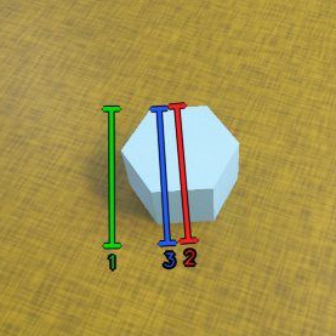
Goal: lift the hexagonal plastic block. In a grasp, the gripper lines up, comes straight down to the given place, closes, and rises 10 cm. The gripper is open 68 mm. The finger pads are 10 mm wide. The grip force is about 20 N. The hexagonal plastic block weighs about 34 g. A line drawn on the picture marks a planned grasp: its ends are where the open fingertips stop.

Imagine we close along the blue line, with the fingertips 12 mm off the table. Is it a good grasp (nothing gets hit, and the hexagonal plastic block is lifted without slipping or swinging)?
Yes
